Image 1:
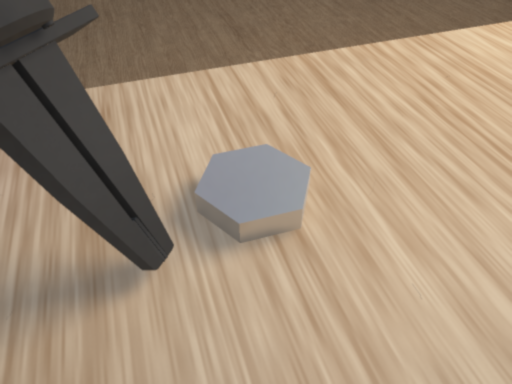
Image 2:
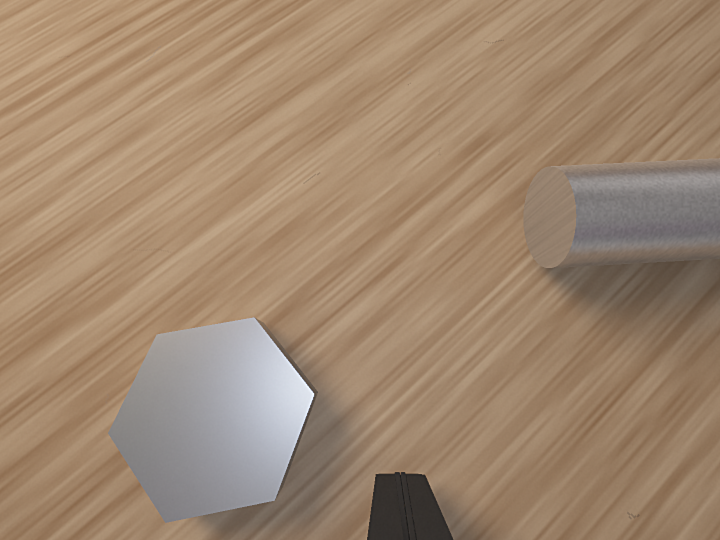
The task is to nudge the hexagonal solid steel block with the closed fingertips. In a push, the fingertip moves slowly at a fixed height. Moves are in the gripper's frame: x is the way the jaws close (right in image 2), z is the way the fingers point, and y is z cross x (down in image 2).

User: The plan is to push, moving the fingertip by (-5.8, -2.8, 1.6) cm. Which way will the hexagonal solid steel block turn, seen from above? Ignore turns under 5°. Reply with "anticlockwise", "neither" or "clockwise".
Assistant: anticlockwise

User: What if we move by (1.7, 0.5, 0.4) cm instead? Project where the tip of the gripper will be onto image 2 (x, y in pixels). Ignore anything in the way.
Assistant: (443, 485)

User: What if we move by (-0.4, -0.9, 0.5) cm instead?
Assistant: (388, 451)
